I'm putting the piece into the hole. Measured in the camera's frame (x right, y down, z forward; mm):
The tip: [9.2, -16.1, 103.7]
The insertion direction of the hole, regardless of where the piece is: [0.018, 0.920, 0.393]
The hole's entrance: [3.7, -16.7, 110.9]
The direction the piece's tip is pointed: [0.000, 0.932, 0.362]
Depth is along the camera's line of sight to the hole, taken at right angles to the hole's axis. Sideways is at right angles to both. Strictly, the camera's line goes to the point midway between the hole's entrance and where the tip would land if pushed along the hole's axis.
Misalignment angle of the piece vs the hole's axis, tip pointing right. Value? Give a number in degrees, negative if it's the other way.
-1
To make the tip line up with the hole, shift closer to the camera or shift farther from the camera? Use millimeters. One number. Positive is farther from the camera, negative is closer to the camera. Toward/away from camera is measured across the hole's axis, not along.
7
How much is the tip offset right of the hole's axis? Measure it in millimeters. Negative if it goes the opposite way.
6
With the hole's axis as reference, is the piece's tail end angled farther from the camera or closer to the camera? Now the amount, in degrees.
2° farther
